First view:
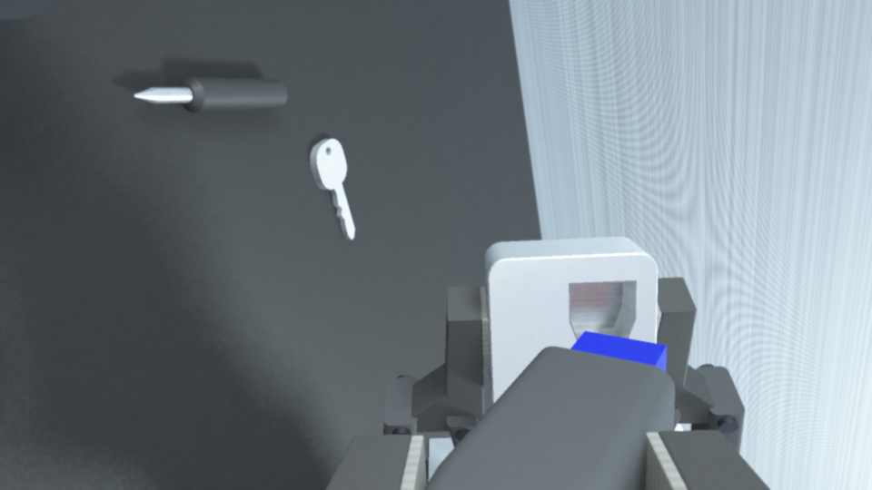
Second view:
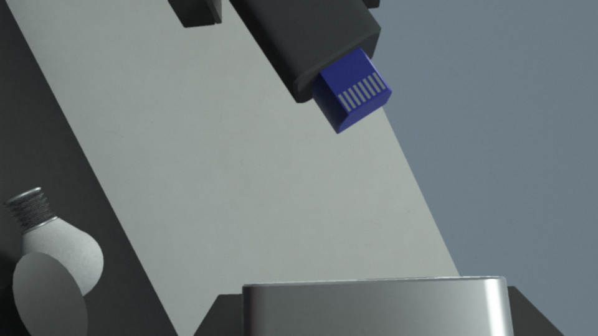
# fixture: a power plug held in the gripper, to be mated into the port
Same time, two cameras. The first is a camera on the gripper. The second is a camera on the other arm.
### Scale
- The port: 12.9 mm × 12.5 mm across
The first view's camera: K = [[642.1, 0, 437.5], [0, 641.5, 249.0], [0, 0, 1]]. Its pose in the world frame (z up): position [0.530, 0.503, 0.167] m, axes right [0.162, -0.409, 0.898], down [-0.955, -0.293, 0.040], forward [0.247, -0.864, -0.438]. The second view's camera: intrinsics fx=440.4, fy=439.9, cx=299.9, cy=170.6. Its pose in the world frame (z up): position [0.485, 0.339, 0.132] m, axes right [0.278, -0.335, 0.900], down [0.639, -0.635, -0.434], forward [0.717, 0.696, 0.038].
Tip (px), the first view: (624, 373)
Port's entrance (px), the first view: (602, 314)
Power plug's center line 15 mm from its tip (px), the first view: (591, 427)
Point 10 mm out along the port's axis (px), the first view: (614, 331)
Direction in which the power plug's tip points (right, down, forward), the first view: [0.53, -0.33, 0.78]
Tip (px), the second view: (365, 111)
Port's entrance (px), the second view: (396, 278)
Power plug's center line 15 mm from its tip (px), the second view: (322, 48)
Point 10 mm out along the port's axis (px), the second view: (392, 220)
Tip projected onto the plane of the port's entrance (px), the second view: (376, 279)
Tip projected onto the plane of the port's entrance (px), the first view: (585, 309)
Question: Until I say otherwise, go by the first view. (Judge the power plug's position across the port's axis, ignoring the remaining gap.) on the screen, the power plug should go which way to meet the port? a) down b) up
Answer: a
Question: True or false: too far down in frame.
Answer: False
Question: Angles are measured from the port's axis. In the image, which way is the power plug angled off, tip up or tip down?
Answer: Tip up
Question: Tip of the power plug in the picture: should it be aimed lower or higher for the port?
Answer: lower
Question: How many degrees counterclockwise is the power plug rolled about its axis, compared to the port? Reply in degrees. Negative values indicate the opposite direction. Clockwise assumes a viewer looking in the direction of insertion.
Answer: 0
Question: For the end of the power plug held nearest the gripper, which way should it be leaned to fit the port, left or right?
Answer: right
